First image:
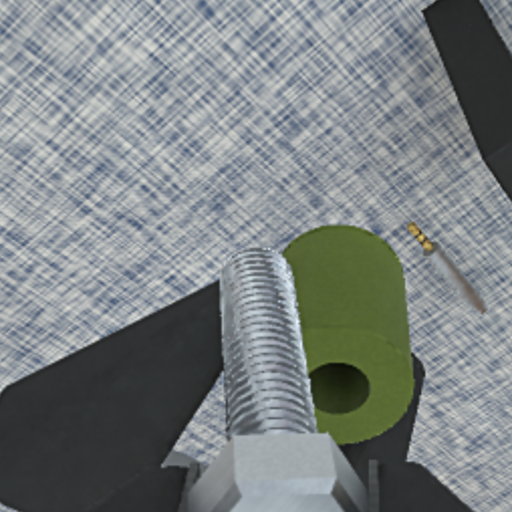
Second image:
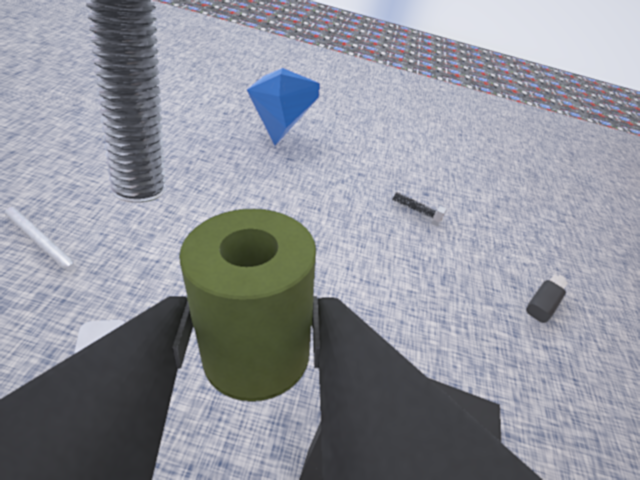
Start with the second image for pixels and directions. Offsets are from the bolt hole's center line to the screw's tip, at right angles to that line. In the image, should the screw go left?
No
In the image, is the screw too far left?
Yes
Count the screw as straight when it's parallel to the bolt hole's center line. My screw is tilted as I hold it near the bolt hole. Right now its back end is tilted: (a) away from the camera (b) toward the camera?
a
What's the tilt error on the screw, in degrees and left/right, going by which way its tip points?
8° left
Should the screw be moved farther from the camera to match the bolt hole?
No
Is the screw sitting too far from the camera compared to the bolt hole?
Yes
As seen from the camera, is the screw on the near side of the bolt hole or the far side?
far
